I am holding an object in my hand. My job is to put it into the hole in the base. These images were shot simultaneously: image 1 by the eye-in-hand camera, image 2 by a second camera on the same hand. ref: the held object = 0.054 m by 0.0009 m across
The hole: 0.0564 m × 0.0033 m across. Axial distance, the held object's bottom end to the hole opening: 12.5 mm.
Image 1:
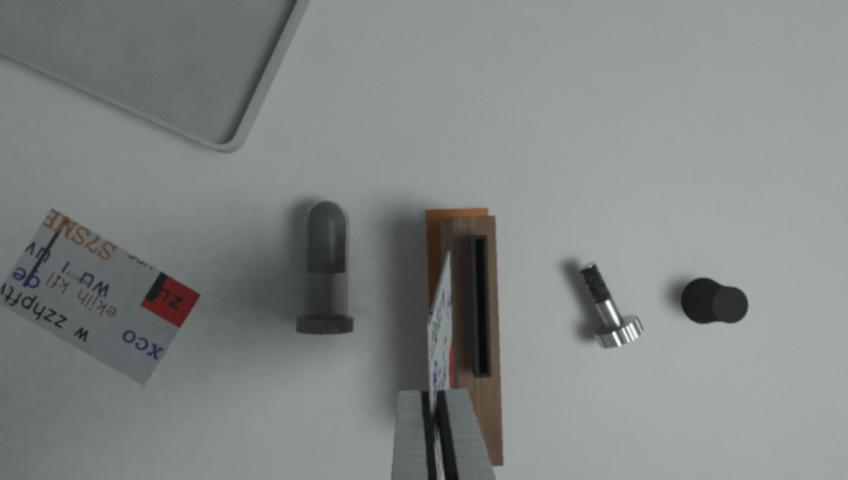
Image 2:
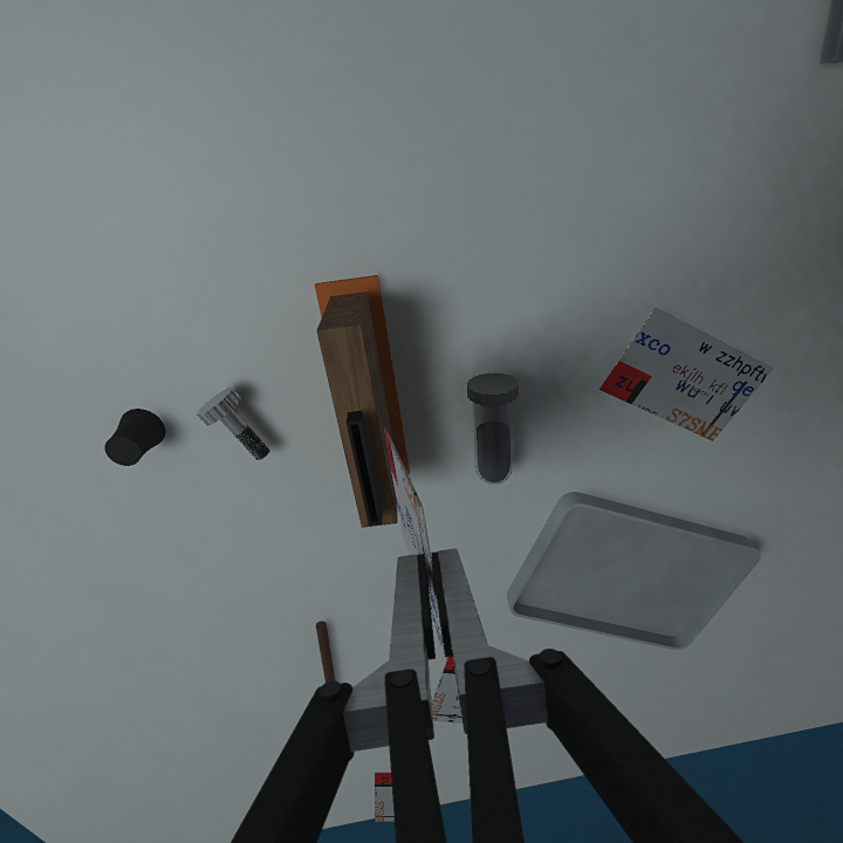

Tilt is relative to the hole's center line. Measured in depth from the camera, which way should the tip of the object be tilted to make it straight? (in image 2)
Toward the camera
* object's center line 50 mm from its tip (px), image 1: (441, 367)
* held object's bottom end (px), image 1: (450, 317)
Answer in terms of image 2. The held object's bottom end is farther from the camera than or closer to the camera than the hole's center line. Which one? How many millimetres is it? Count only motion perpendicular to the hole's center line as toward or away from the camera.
closer, 5.6 mm
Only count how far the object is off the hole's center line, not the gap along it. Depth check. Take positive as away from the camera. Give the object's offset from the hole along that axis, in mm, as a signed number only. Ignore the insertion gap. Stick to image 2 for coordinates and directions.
-5.6
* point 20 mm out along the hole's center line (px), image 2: (362, 501)
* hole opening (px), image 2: (365, 476)
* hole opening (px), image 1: (481, 306)
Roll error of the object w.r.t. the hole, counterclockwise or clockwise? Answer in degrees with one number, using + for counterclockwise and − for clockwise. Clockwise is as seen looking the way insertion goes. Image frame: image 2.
0
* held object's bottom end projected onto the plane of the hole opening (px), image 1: (447, 313)
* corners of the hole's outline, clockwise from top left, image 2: (350, 425), (357, 424), (378, 522), (371, 522)
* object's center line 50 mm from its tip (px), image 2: (413, 533)
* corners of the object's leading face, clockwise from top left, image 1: (447, 254), (449, 254), (453, 377), (451, 377)
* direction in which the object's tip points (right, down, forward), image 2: [-0.19, -0.25, 0.95]
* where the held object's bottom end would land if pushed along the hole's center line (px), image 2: (394, 467)
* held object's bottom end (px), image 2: (394, 483)
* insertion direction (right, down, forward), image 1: [-0.07, 0.02, 1.00]
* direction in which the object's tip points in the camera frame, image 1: [0.10, -0.20, 0.98]
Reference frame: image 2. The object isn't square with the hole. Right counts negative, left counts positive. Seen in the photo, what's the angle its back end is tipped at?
-8°
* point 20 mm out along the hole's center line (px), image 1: (490, 310)
